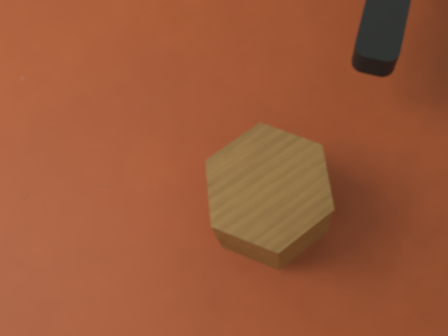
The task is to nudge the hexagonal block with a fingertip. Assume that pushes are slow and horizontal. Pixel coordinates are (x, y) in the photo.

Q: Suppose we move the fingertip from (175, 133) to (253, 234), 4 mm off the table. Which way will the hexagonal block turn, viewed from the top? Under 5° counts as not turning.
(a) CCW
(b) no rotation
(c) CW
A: a
